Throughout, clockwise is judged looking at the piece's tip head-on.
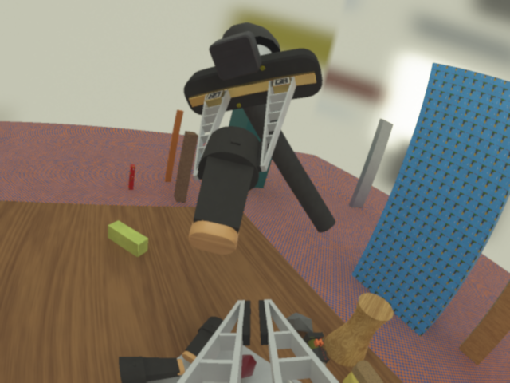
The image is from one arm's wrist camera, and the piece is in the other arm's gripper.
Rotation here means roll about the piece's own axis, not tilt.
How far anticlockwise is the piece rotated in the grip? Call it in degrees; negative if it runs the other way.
-29

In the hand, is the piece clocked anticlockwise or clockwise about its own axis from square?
clockwise
